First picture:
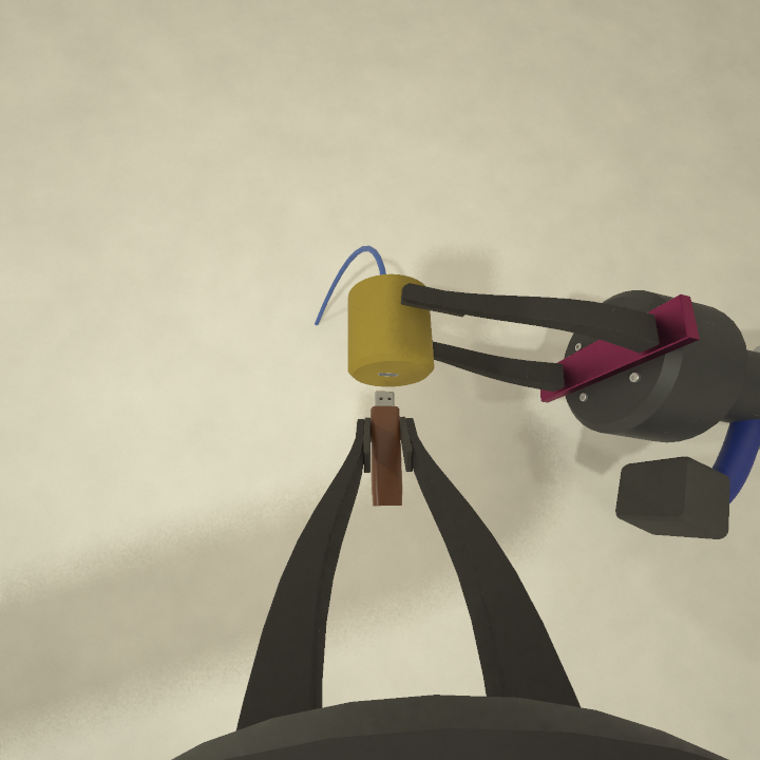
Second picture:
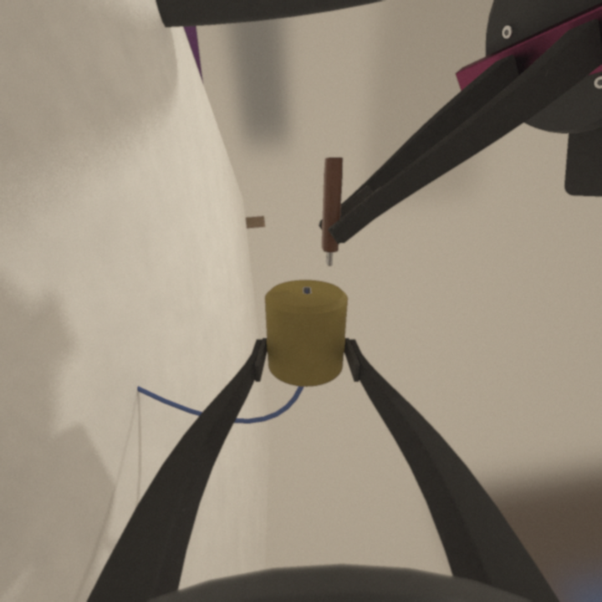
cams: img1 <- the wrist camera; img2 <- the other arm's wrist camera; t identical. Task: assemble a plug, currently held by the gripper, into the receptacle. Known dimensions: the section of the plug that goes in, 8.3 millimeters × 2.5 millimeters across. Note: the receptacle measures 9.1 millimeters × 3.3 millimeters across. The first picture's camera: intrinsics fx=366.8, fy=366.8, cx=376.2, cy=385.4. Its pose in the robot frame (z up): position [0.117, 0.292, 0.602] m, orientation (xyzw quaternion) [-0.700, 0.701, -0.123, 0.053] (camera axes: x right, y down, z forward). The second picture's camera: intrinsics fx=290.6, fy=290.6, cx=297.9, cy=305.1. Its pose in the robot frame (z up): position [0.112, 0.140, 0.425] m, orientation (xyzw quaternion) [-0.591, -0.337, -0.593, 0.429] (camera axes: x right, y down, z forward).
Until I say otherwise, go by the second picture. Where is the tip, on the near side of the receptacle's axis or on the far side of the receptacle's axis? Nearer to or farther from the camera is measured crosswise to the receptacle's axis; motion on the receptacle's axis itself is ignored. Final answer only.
far side
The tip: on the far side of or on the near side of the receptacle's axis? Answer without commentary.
far side
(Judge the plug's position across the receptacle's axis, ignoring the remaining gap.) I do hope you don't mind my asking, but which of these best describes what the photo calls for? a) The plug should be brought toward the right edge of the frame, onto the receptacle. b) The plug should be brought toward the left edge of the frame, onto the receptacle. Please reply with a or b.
b
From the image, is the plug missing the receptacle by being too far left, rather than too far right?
No
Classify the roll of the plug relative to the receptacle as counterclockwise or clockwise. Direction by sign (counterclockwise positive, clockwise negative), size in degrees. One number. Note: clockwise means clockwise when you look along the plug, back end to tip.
2
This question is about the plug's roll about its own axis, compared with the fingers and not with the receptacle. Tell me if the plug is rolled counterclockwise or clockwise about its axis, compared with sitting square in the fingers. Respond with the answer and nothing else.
clockwise
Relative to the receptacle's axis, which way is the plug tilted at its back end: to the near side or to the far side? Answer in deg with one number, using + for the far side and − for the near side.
0
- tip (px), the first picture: [384, 392]
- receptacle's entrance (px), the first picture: [388, 374]
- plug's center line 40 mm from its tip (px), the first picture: [386, 490]
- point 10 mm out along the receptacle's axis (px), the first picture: [388, 395]
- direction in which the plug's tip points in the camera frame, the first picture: [-0.02, -0.95, 0.31]
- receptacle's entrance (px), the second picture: [307, 290]
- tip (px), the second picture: [329, 264]
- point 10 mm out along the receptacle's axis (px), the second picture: [307, 270]
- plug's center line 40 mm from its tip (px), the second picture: [333, 172]
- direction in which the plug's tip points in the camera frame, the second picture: [0.00, 0.91, 0.40]
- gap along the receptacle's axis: 11.9 mm
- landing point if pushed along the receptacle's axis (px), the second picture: [328, 287]
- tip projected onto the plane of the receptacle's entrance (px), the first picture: [383, 365]
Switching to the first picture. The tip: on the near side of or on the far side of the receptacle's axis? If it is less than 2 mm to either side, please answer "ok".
near side
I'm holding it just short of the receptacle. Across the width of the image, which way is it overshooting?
To the left.
